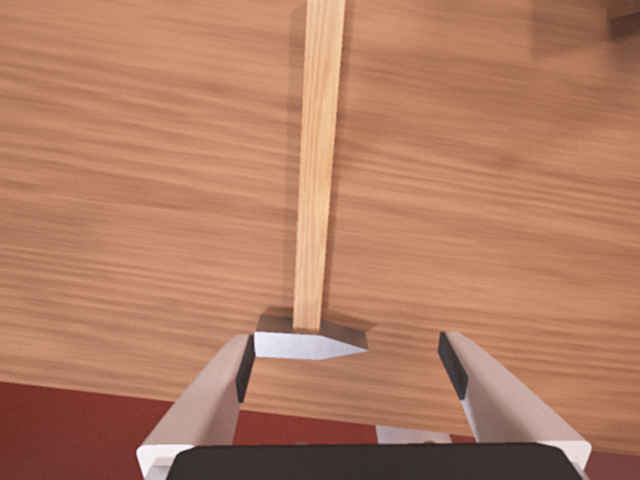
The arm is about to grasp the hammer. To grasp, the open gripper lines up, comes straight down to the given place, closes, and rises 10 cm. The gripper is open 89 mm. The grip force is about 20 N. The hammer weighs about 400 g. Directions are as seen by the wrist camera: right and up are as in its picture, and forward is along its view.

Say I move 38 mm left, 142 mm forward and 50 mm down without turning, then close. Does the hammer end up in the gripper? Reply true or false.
false

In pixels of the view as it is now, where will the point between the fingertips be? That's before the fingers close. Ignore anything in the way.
(292, 351)

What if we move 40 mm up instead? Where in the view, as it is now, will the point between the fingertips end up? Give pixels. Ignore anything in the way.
(346, 261)

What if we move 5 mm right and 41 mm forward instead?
(349, 322)

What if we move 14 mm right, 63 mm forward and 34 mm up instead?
(360, 264)

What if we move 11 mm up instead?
(346, 320)
